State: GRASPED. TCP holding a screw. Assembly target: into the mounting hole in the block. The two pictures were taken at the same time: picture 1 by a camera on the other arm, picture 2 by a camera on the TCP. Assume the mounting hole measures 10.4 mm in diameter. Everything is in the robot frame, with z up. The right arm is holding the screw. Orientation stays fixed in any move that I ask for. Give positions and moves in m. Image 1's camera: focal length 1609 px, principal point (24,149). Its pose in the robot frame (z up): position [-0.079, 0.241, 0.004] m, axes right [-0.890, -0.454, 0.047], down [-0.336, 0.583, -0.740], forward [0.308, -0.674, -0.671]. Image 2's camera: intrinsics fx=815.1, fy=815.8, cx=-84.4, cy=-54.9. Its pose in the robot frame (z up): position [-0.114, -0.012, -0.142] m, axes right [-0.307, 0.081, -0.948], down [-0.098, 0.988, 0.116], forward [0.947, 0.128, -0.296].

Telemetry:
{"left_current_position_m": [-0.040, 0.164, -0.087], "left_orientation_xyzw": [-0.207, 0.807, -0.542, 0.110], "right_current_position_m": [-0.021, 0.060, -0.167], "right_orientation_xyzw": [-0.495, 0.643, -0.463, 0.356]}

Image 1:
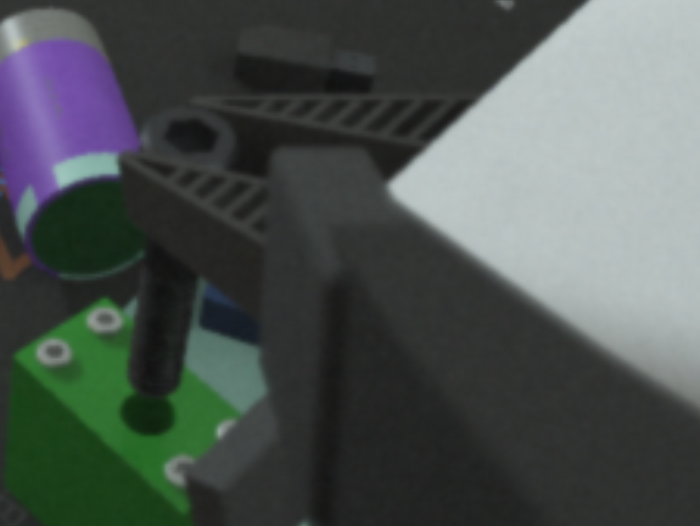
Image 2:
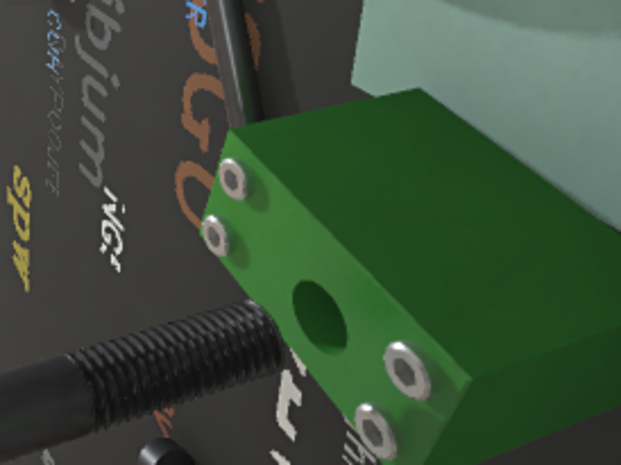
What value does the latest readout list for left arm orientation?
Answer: [-0.207, 0.807, -0.542, 0.110]
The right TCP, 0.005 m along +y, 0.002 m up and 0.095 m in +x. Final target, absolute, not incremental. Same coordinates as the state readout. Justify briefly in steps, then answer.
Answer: Now at [-0.021, 0.060, -0.167]
Move by [0.095, 0.005, 0.002]
x: -0.021 + 0.095 = 0.074
y: 0.060 + 0.005 = 0.065
z: -0.167 + 0.002 = -0.165
Answer: [0.074, 0.065, -0.165]
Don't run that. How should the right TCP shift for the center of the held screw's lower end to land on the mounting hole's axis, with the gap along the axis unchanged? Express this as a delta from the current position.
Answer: [0.000, 0.000, 0.000]
